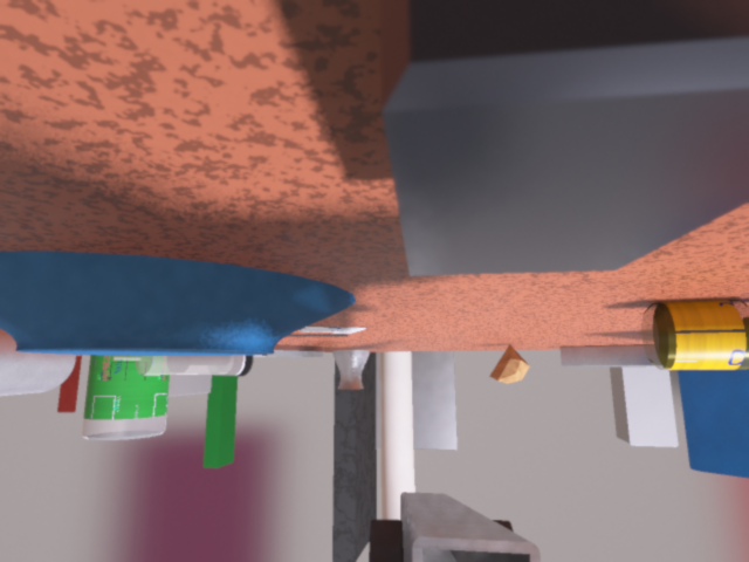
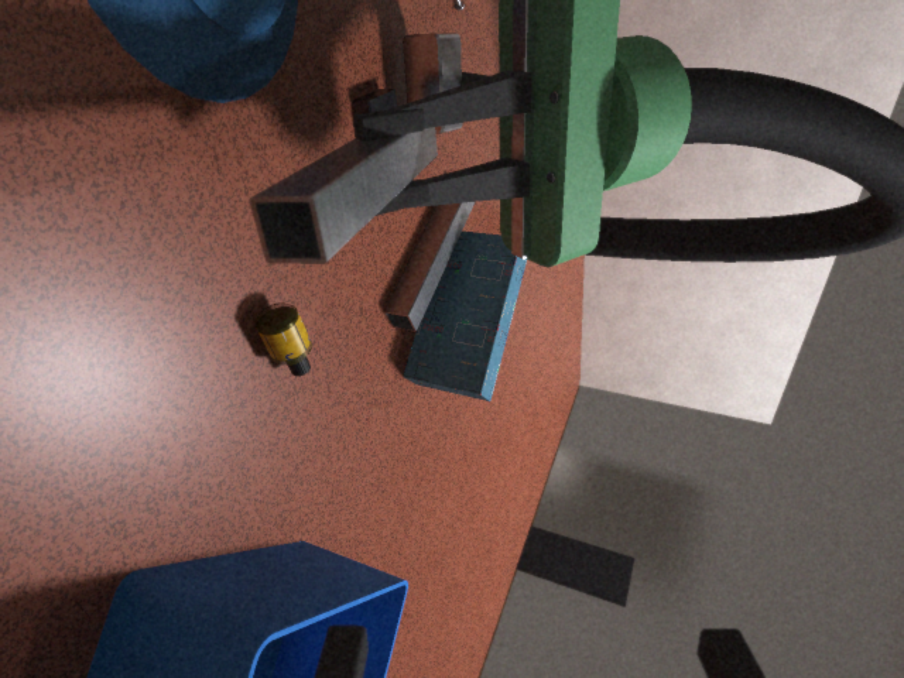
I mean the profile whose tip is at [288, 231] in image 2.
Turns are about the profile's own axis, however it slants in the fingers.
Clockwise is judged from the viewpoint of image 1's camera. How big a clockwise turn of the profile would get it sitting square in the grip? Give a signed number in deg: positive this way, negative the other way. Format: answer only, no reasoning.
-2.0

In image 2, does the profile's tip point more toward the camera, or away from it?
toward

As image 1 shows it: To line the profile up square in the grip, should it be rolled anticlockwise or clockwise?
anticlockwise
